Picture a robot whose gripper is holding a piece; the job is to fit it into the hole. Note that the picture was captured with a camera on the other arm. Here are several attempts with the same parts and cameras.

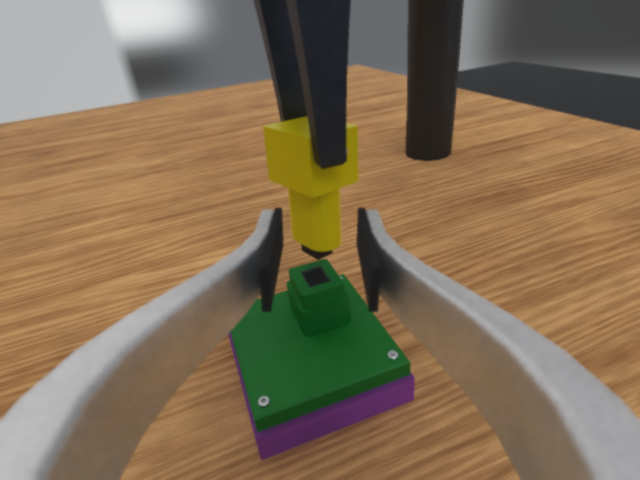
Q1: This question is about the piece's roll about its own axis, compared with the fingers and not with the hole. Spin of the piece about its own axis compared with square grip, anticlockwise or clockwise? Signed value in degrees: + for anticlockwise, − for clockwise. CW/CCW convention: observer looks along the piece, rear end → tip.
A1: 20.1
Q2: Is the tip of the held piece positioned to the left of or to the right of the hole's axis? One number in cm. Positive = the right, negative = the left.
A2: 0.22
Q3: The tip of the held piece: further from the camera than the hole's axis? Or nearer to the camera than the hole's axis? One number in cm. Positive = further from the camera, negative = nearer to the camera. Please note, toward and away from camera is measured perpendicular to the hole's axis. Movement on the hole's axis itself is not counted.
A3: 0.28
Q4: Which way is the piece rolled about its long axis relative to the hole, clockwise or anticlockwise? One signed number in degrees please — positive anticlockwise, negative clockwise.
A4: 20.1
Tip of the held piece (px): (317, 252)

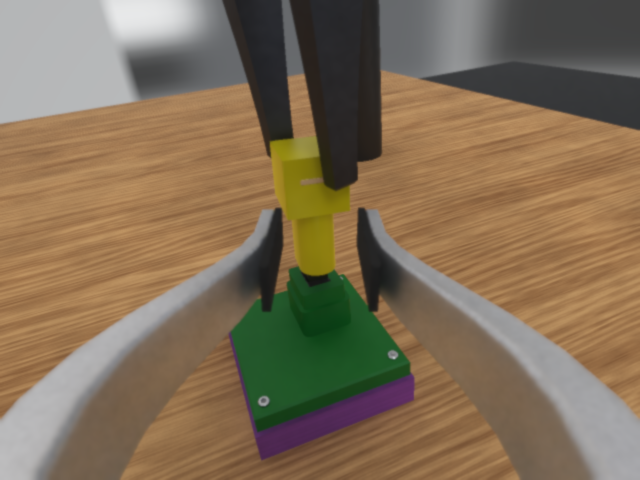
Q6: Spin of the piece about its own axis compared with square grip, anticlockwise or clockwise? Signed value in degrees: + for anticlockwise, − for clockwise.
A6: -20.2
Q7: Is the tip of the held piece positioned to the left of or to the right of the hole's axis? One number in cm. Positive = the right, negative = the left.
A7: 0.02
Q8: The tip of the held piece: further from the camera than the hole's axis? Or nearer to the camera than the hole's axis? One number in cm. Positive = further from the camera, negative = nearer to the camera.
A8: -0.57
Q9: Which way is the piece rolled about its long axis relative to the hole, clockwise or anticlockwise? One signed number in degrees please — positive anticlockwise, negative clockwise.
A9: -5.4
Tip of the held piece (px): (315, 273)

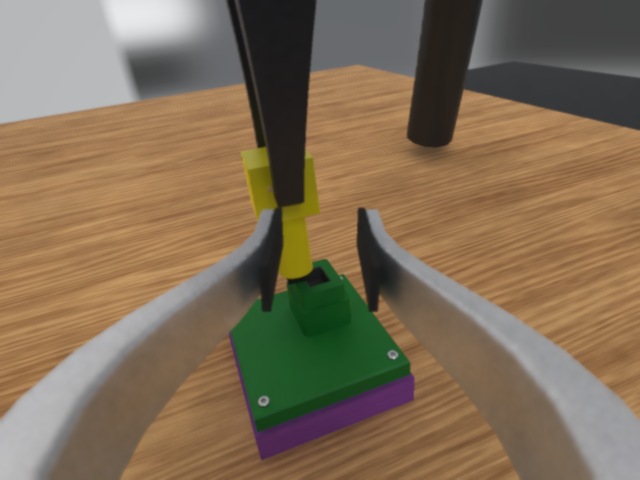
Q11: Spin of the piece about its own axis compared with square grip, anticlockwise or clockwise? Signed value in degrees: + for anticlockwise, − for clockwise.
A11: 0.2
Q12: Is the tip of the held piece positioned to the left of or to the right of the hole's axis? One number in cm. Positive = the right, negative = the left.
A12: -0.92
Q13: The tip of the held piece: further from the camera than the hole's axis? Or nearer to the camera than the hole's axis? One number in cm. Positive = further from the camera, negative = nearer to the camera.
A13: -0.15
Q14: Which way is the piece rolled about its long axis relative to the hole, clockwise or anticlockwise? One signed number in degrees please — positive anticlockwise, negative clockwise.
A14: -4.9
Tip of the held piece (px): (295, 276)

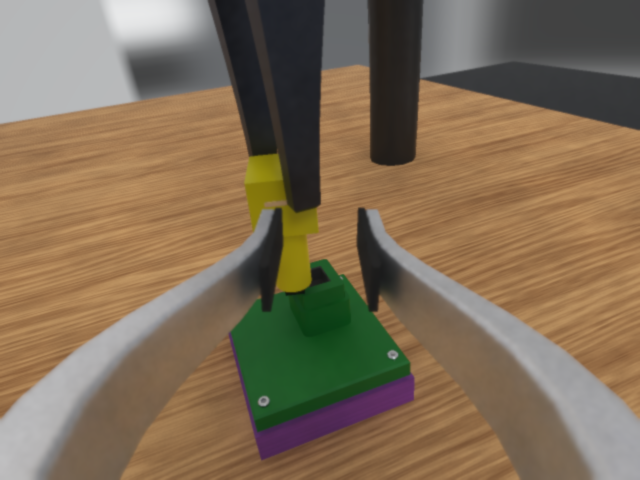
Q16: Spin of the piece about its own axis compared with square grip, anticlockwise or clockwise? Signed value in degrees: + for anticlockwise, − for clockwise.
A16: -20.5
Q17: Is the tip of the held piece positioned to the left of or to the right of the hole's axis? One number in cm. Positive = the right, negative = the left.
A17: -1.00
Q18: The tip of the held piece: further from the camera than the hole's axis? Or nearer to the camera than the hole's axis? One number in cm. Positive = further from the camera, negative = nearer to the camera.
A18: -0.67
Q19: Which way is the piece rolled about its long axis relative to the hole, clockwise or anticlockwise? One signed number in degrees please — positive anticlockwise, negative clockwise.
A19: -15.2
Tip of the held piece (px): (295, 287)

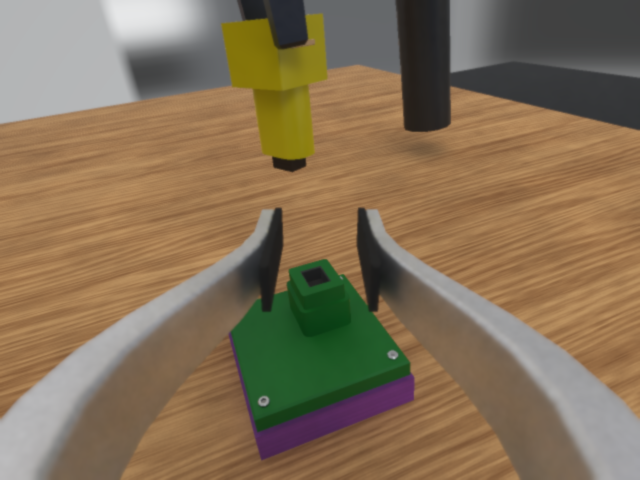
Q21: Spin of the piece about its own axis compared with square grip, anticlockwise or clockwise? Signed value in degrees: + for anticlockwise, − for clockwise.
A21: 27.8
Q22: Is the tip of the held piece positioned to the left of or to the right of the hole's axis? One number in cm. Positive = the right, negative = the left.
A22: -0.51
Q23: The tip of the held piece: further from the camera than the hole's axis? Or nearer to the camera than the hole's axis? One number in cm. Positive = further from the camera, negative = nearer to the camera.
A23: 1.43
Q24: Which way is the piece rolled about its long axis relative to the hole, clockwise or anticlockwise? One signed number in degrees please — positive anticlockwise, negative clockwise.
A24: 27.7
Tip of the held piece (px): (289, 167)
